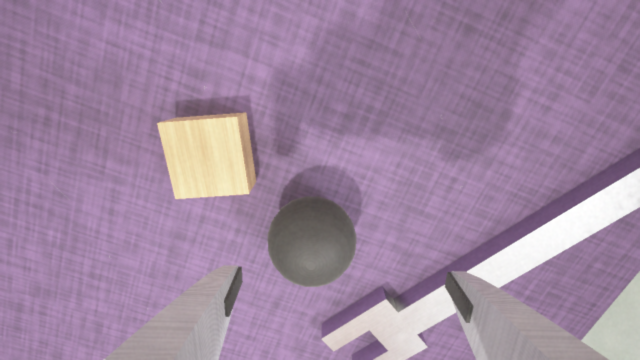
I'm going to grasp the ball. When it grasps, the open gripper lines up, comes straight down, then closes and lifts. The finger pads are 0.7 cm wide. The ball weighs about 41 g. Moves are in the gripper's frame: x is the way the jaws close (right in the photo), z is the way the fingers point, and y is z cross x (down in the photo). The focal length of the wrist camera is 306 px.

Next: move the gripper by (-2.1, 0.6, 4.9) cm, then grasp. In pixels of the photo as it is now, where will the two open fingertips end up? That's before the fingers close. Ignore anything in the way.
(226, 227) and (372, 231)

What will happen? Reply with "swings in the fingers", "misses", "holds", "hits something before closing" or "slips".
holds
